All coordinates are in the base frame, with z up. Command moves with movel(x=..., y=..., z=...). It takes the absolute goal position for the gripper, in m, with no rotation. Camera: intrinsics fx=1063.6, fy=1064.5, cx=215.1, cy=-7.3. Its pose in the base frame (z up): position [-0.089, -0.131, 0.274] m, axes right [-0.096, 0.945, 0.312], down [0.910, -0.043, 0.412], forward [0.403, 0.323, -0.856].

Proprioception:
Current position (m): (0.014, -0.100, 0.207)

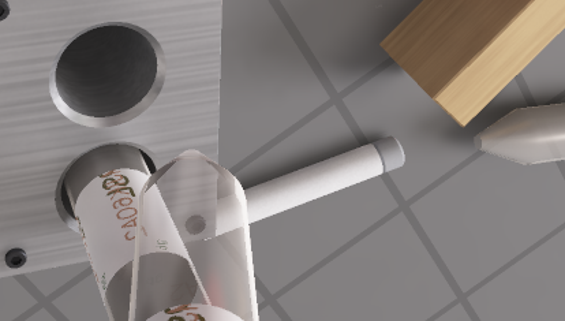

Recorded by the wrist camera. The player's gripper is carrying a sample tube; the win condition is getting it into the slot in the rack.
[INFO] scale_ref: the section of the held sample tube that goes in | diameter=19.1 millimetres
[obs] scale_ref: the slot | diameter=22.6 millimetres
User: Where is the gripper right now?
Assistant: (0.014, -0.100, 0.207)
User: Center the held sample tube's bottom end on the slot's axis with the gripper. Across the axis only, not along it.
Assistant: movel(x=0.013, y=-0.108, z=0.207)
